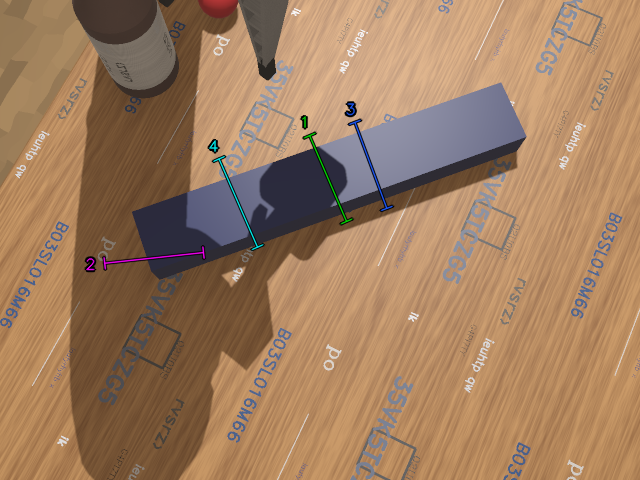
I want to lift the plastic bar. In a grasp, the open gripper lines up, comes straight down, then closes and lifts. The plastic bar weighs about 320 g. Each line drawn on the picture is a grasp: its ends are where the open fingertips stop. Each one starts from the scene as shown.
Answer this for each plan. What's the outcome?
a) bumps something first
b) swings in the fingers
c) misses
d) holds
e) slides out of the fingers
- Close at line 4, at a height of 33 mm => c
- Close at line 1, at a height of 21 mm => d
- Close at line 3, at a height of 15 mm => d
